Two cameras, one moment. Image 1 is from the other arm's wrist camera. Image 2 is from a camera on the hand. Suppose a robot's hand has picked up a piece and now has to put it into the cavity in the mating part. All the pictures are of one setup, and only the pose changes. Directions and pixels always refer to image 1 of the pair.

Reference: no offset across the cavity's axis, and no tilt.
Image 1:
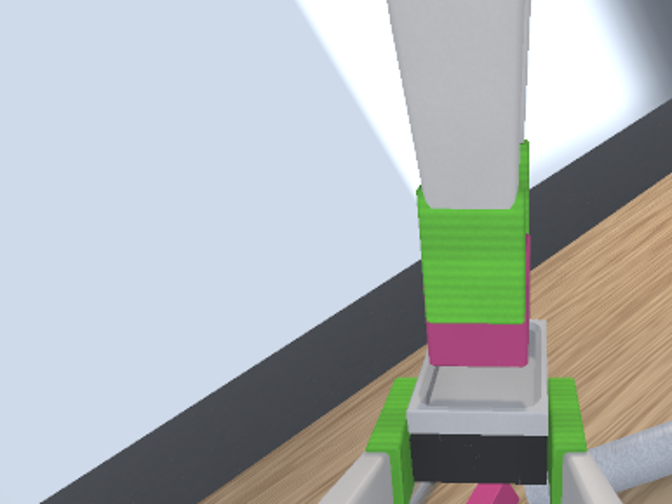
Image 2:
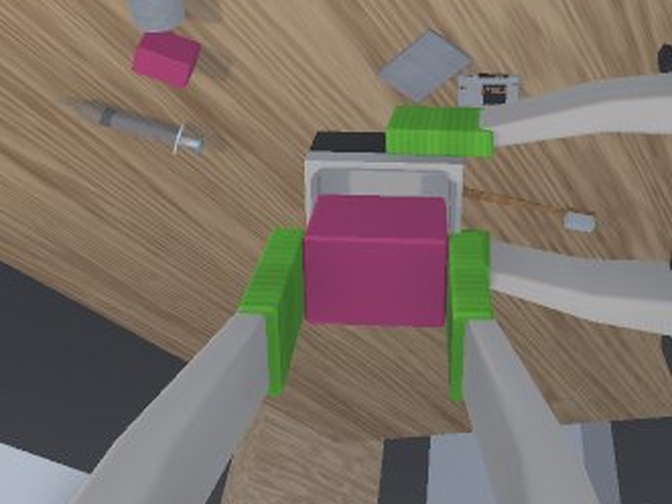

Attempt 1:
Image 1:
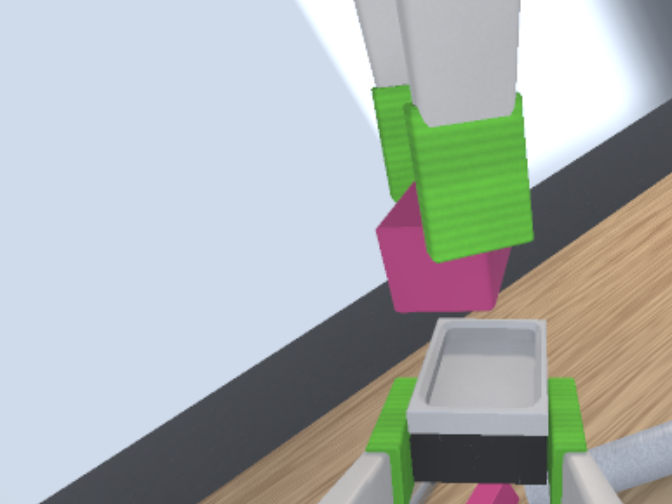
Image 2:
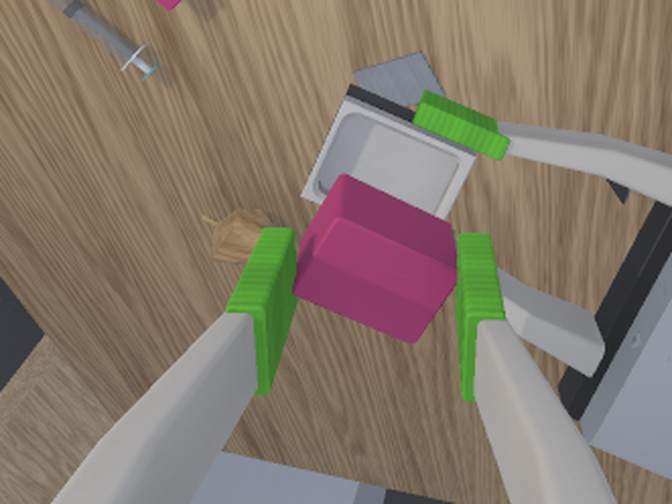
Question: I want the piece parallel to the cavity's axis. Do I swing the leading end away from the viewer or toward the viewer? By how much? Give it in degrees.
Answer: Toward, 4 degrees
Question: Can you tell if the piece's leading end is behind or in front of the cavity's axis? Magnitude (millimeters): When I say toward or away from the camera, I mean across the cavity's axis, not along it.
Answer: Behind, 0.8 mm
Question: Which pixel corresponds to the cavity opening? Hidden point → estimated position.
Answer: (485, 358)
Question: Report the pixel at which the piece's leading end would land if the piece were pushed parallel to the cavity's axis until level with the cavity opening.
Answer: (463, 358)
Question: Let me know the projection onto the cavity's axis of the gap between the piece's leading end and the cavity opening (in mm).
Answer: 24.9 mm

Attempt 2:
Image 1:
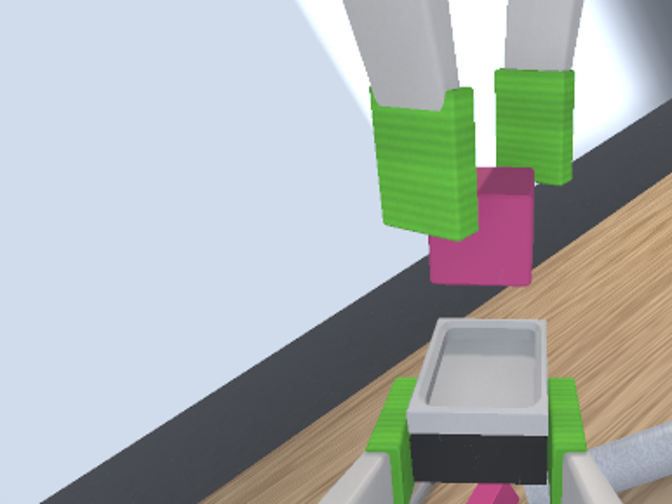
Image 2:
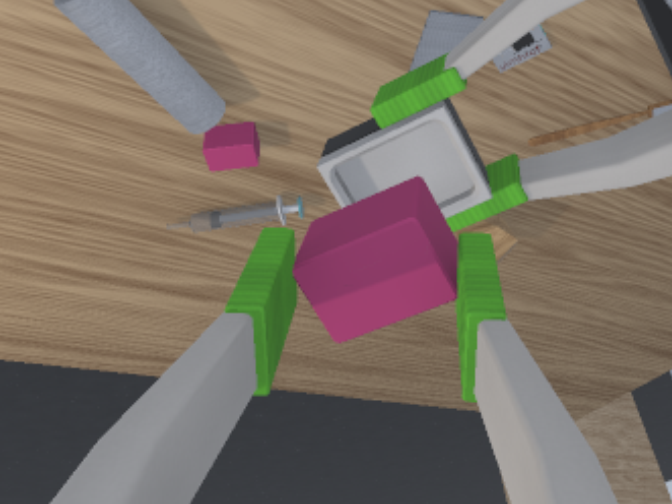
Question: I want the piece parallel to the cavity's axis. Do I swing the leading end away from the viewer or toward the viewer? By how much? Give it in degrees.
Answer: Away, 3 degrees
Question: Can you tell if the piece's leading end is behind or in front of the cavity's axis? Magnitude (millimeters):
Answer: Behind, 4.6 mm
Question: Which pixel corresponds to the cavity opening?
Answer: (485, 358)
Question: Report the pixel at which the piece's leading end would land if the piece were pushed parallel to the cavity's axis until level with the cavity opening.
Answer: (489, 349)
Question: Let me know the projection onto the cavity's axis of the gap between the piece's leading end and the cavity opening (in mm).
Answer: 26.9 mm

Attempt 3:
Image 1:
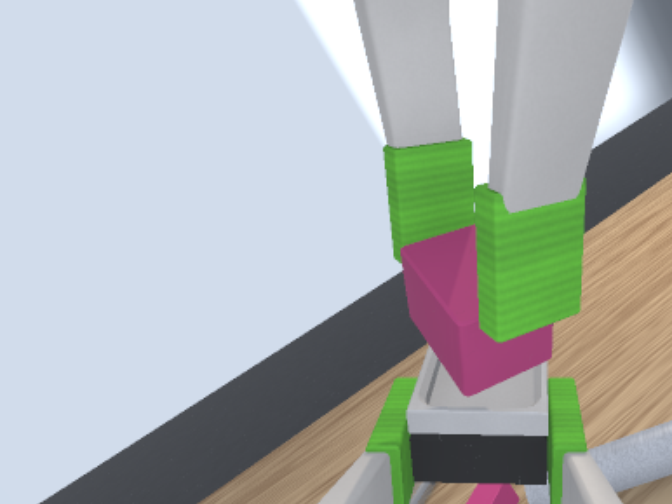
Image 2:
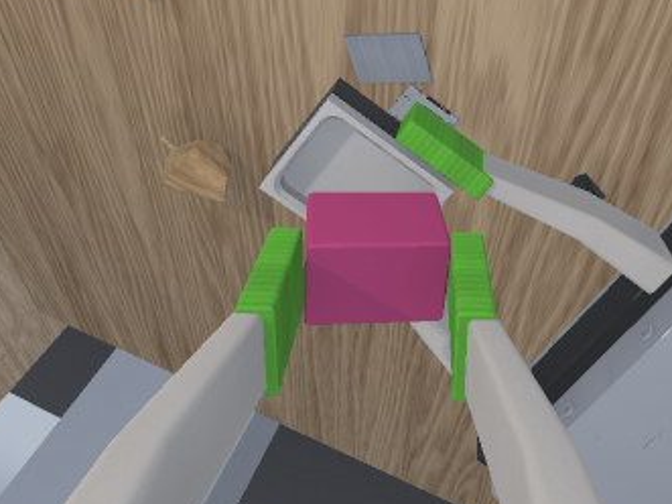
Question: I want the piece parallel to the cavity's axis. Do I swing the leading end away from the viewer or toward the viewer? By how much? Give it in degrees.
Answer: Toward, 11 degrees
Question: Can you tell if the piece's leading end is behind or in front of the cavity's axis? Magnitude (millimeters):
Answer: In front, 6.9 mm
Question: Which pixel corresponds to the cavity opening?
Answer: (485, 358)
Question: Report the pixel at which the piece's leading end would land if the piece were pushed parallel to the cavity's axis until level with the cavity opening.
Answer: (479, 374)
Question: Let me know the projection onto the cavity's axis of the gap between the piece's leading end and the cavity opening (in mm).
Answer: 11.5 mm

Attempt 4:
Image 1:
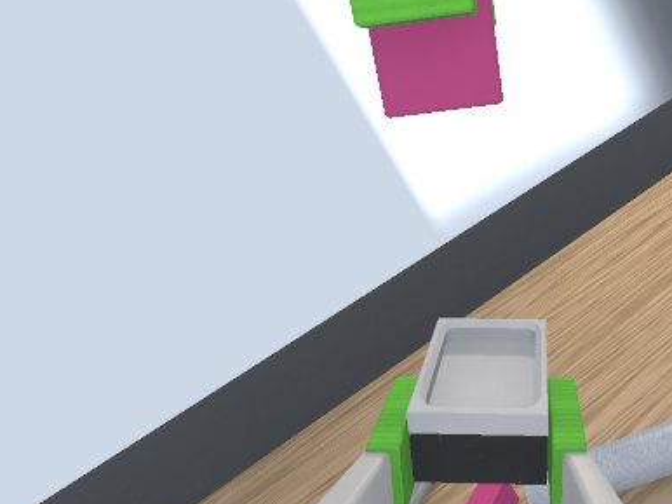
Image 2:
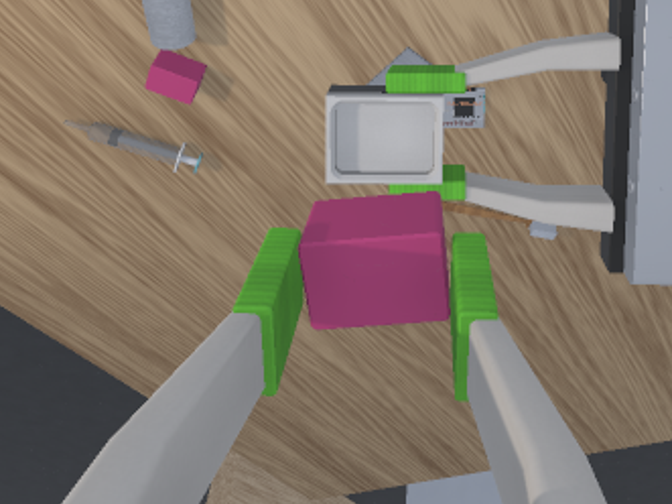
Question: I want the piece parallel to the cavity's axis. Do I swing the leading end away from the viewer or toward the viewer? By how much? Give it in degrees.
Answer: Away, 4 degrees
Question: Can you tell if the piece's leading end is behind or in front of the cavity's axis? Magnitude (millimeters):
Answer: Behind, 1.1 mm
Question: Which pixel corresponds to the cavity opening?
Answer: (485, 358)
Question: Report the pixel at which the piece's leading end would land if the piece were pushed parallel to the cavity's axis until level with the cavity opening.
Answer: (461, 357)
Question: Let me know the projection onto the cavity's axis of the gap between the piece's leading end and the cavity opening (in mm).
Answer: 67.1 mm
